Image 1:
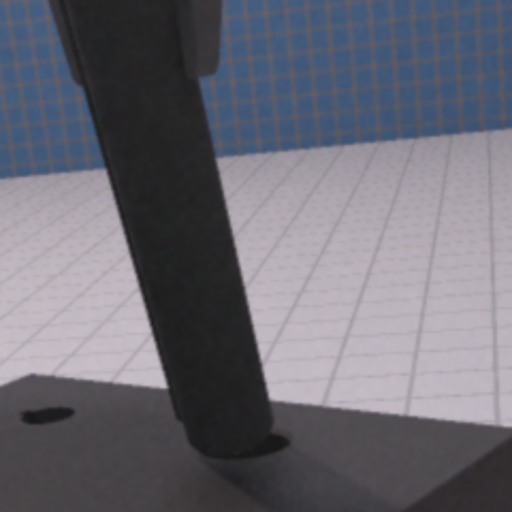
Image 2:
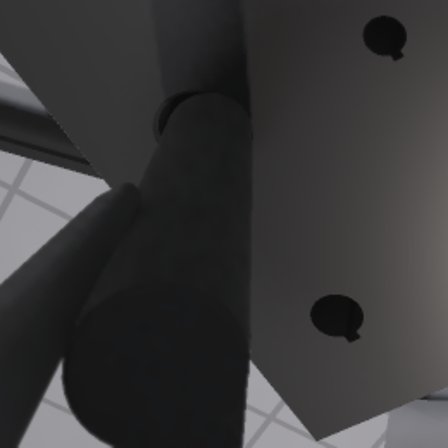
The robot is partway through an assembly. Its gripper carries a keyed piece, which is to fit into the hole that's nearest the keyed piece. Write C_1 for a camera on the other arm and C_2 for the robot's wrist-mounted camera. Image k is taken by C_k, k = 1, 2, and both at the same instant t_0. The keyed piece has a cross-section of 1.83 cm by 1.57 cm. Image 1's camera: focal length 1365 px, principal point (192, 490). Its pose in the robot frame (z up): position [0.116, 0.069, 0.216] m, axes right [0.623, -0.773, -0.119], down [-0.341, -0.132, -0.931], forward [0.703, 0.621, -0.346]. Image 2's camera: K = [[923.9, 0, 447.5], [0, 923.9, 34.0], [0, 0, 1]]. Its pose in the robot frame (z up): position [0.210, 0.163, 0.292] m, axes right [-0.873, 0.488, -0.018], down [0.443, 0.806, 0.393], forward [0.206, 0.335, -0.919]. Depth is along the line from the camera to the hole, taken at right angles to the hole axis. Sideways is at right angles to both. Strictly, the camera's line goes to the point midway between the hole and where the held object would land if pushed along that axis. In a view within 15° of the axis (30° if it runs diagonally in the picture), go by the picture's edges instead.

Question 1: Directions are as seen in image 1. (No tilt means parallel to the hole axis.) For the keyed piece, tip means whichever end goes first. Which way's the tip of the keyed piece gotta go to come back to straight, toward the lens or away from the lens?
Toward
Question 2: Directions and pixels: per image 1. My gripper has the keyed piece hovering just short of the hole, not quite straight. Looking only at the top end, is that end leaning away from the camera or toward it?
Toward the camera.
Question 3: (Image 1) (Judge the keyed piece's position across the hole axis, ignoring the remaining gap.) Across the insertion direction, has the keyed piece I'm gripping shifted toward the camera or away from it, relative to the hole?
It has shifted toward the camera.
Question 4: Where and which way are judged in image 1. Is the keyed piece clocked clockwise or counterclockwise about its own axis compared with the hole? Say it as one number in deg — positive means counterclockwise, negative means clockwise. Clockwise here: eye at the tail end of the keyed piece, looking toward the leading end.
0
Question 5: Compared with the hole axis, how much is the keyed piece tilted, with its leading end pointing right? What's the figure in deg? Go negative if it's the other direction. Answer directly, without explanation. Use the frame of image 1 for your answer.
6
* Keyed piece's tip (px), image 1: (230, 429)
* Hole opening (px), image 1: (245, 442)
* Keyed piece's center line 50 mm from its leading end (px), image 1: (167, 176)
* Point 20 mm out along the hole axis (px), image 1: (233, 333)
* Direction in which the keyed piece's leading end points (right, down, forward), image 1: [0.21, 0.74, 0.64]
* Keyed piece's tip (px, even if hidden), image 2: (209, 134)
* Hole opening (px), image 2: (198, 131)
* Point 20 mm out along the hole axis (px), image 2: (167, 189)
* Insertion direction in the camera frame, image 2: [0.02, -0.39, 0.92]
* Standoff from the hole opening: 4 mm
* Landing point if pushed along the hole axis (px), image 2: (214, 124)
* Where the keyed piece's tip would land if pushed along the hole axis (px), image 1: (232, 449)
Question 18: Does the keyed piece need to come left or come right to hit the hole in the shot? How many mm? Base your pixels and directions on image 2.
Left, 2 mm
